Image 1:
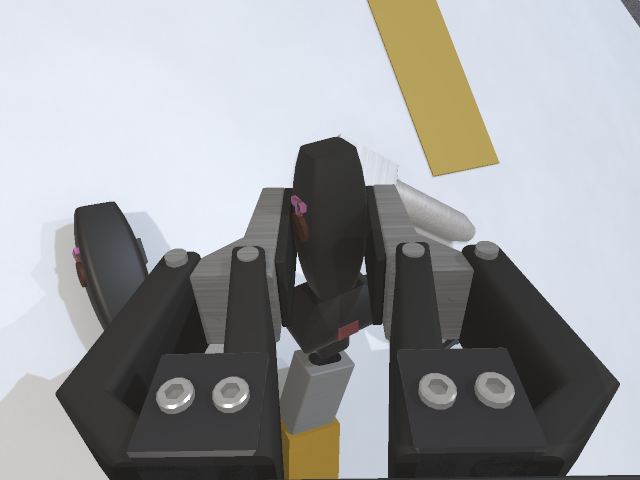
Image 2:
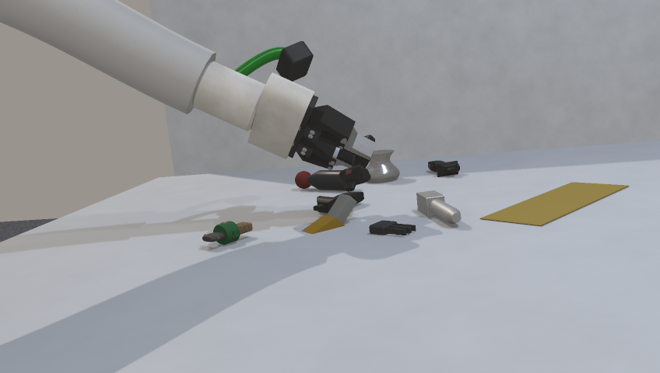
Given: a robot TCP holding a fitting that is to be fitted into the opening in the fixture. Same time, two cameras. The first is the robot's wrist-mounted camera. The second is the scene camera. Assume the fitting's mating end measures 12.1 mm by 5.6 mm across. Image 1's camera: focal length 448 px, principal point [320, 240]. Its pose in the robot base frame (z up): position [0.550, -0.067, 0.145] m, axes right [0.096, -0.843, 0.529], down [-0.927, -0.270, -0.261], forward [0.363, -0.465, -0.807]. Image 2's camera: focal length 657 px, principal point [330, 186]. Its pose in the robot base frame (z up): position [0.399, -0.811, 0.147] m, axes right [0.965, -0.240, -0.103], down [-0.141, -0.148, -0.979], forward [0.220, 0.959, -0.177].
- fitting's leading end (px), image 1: [332, 348]
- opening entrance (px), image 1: [325, 357]
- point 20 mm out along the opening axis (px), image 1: [340, 311]
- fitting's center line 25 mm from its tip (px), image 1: [331, 292]
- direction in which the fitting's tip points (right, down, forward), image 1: [0.03, 0.81, 0.58]
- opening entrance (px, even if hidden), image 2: [348, 197]
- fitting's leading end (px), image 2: [349, 189]
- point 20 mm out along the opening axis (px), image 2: [358, 182]
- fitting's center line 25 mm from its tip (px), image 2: [356, 171]
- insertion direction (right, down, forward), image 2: [-0.52, 0.82, -0.24]
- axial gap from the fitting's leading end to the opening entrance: 8 mm
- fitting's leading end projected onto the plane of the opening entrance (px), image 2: [345, 195]
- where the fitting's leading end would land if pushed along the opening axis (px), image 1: [326, 365]
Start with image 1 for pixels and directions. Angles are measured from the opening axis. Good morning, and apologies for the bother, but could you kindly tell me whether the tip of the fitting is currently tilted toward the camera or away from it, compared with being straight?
Away
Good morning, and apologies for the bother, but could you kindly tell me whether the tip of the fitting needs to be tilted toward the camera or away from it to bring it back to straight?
Toward
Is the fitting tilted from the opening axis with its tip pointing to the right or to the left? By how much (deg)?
right, 13°
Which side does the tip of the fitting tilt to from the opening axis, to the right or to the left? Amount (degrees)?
right, 13°
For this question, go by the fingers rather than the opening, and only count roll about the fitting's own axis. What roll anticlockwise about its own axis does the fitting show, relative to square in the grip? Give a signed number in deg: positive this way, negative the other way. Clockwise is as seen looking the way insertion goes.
+30
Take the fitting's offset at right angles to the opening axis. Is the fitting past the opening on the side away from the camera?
No
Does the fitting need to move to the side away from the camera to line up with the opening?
Yes
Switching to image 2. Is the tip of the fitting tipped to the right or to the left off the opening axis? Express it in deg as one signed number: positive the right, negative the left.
+10
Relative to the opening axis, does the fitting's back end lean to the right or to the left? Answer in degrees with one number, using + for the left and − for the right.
+10
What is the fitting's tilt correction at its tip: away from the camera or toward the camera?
The tip needs 16° away from the camera.
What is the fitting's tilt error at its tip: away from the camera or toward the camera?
The tip is off by 16° toward the camera.
